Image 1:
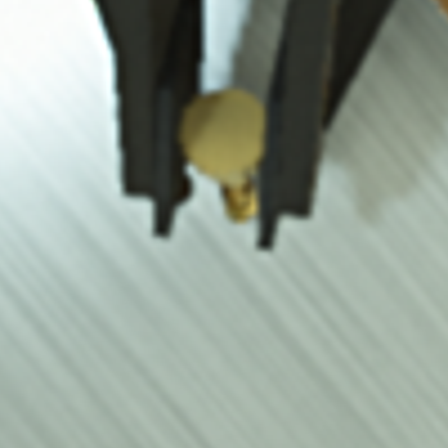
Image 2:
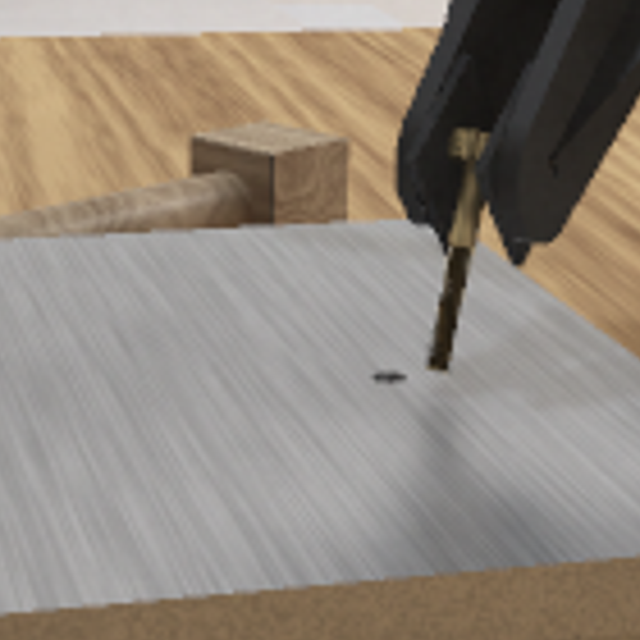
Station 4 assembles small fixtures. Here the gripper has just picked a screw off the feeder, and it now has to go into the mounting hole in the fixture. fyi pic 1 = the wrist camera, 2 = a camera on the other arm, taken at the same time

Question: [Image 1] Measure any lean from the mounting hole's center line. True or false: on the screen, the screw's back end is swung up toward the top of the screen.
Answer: True

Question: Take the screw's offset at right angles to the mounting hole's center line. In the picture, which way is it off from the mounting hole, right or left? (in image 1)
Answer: right

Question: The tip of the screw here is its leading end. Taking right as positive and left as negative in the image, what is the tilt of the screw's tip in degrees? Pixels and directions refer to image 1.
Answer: -3.0°

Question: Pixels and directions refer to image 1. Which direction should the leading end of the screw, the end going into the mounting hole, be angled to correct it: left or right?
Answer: right

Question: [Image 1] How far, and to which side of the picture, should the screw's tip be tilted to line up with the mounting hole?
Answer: 3.0° to the right

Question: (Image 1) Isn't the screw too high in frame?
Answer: No
